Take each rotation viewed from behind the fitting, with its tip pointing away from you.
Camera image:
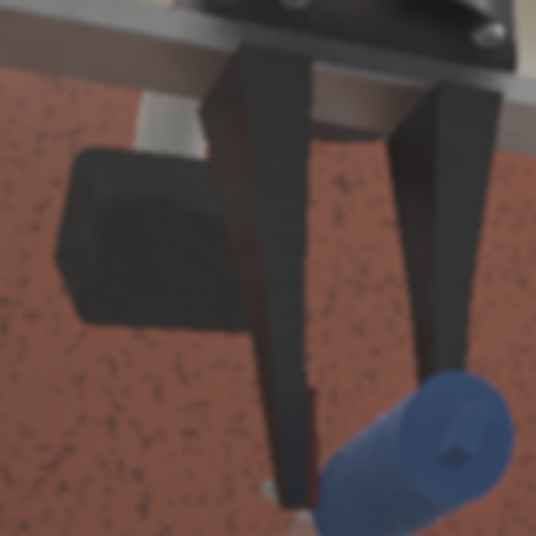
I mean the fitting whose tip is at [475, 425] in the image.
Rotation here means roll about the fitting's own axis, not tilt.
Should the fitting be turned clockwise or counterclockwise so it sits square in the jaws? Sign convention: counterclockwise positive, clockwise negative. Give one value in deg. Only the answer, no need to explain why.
-27.4
